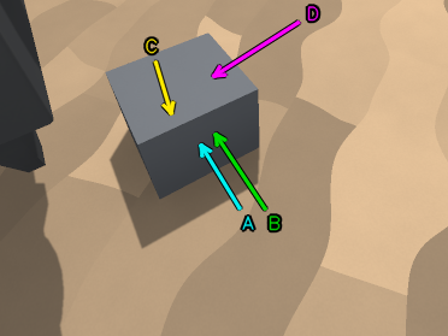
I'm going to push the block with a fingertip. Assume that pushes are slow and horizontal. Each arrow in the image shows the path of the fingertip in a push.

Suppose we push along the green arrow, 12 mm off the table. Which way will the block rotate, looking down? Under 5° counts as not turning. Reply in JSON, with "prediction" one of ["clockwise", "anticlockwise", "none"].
{"prediction": "anticlockwise"}
